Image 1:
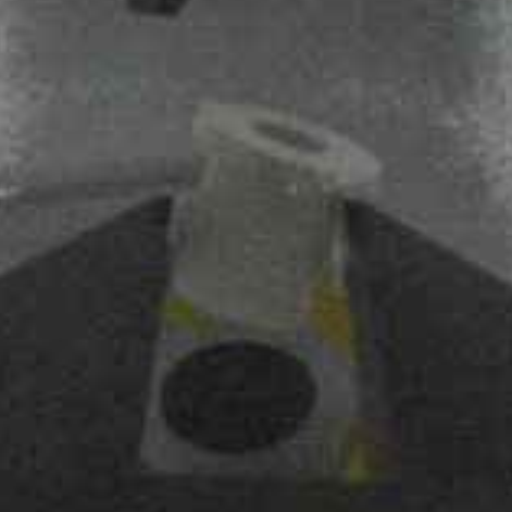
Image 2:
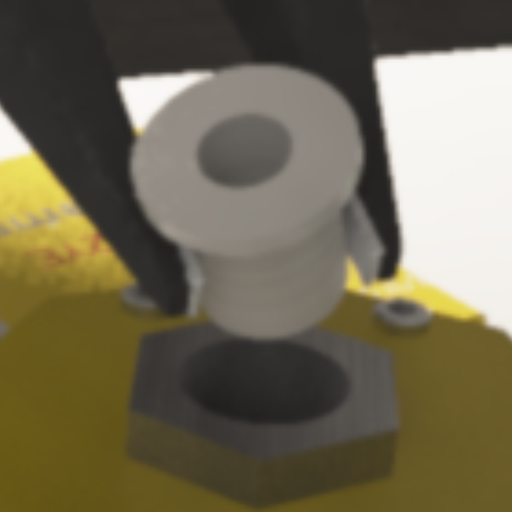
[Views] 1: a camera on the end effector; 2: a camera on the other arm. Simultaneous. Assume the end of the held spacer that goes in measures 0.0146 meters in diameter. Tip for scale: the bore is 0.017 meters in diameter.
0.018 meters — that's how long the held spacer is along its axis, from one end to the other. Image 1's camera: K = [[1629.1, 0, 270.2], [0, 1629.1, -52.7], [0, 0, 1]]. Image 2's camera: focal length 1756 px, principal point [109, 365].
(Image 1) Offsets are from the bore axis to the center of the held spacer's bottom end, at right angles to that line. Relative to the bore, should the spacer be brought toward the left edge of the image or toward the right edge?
It should be brought toward the left edge.

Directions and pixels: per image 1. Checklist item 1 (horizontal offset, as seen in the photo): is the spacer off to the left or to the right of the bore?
Right

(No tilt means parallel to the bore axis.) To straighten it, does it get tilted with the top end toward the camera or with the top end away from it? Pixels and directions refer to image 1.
Top toward

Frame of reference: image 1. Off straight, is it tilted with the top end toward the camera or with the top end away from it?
Top away

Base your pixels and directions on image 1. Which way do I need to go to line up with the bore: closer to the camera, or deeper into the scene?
Closer to the camera.

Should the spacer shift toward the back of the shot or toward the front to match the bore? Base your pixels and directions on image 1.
Toward the front

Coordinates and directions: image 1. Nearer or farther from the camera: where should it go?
nearer

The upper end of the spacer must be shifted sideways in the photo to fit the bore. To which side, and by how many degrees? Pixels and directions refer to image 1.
Left, 21°

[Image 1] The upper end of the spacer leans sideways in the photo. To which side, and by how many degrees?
Right, 21°
